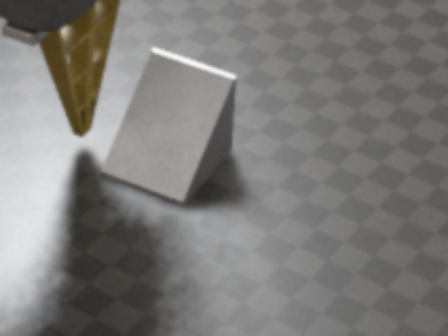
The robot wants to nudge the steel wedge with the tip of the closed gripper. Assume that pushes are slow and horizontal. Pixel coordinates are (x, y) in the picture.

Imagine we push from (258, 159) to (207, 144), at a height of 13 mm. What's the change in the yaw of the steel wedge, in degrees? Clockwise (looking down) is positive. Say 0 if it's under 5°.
0
